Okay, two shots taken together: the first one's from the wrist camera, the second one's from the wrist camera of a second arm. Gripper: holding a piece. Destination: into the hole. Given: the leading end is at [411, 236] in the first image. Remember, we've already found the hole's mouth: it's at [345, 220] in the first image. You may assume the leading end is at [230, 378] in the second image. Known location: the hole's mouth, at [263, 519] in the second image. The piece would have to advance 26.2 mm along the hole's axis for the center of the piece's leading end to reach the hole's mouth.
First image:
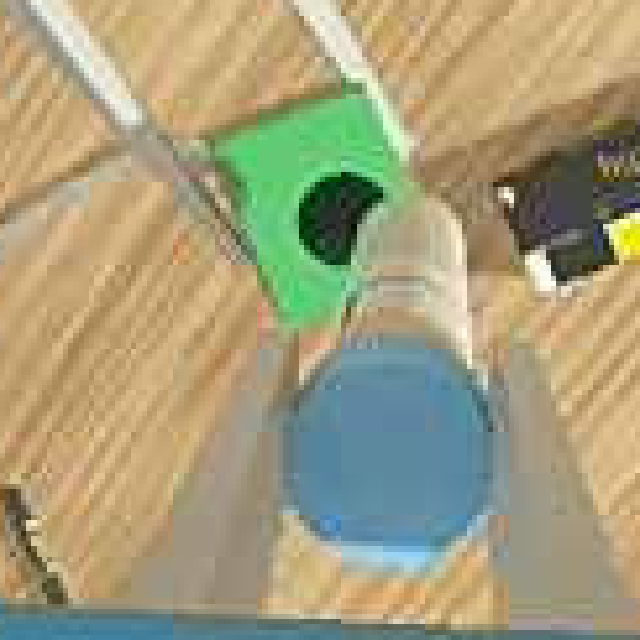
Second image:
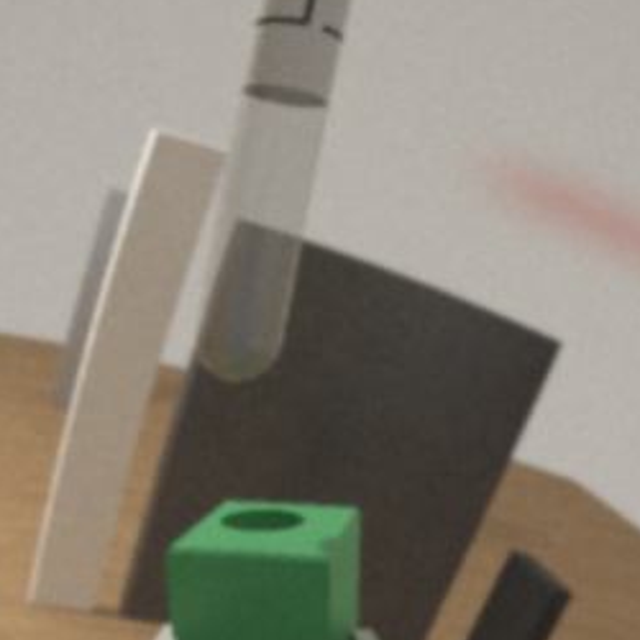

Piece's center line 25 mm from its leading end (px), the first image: [407, 269]
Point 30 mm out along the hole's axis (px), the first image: [369, 239]
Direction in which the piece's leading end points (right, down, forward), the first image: [0.01, -0.29, 0.96]
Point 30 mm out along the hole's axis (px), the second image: [260, 358]
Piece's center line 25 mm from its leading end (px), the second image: [255, 245]
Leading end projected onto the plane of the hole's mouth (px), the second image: [234, 514]
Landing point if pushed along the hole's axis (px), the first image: [386, 219]
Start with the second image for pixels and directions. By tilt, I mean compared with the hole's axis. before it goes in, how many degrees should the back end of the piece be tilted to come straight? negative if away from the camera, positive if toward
-2.3°
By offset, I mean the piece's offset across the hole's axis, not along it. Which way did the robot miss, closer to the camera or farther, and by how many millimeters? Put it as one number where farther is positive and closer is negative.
+4.1 mm
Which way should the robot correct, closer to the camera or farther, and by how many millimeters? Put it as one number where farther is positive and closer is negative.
-4.1 mm
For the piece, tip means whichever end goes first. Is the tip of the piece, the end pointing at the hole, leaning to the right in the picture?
No
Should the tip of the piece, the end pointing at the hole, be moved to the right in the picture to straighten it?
Yes
